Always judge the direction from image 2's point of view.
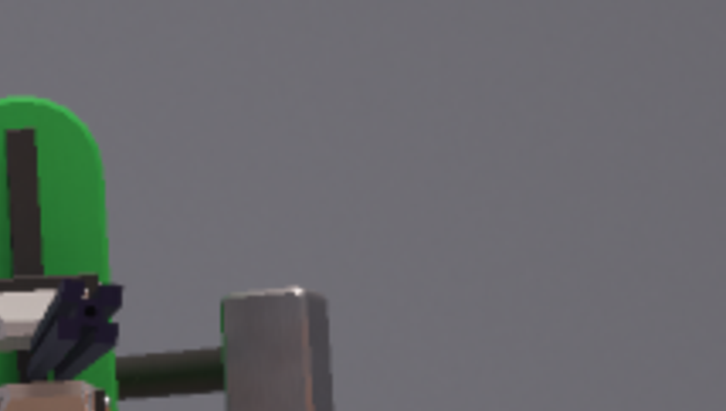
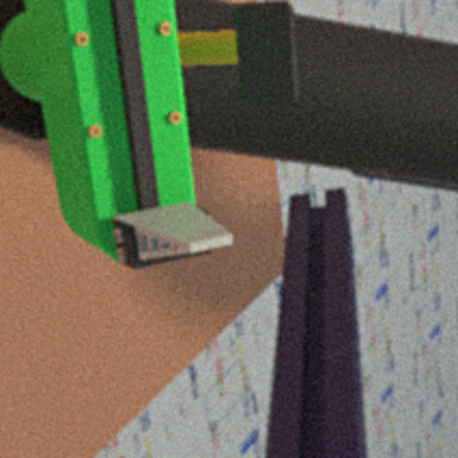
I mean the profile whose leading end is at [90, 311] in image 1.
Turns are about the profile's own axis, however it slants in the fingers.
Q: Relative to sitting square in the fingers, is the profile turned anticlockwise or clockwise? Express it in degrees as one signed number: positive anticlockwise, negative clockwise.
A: 9
